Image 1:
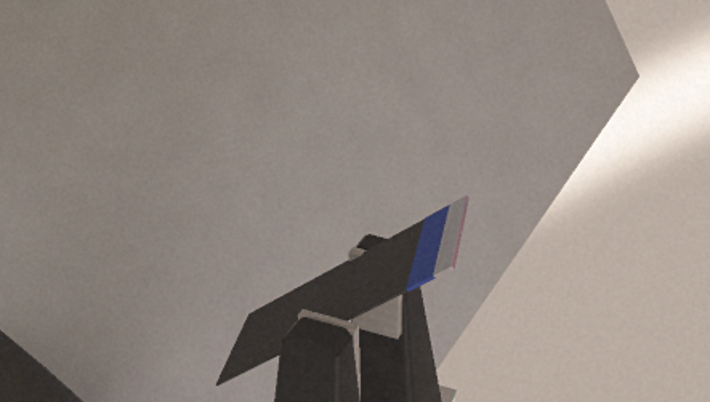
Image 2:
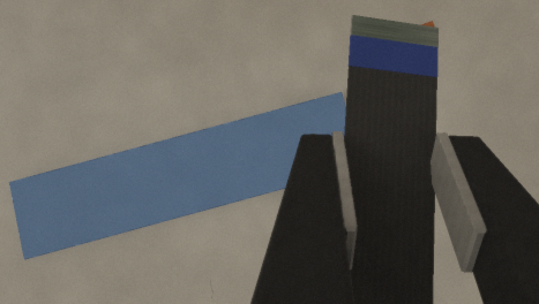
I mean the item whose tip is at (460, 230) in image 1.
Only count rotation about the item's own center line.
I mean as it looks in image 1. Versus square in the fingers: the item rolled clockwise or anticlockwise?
anticlockwise
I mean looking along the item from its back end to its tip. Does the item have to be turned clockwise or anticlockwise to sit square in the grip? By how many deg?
12.3 deg anticlockwise
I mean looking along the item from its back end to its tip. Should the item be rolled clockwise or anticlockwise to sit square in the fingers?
anticlockwise
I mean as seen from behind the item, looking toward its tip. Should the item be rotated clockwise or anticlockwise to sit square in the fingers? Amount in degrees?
12.3 deg anticlockwise
